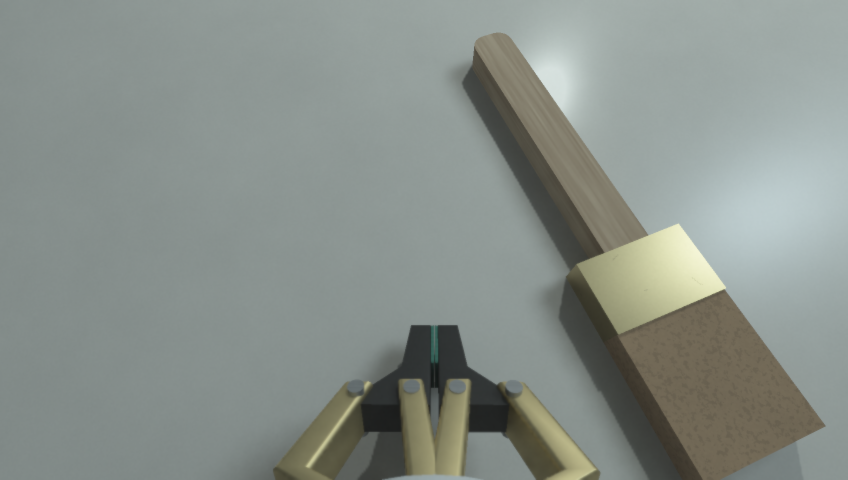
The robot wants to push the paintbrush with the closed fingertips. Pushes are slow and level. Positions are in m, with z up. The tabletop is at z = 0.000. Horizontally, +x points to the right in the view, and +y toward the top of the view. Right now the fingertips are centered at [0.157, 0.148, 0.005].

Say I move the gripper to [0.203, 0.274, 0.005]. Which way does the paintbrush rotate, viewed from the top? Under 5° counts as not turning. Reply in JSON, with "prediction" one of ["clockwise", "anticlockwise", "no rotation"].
{"prediction": "clockwise"}
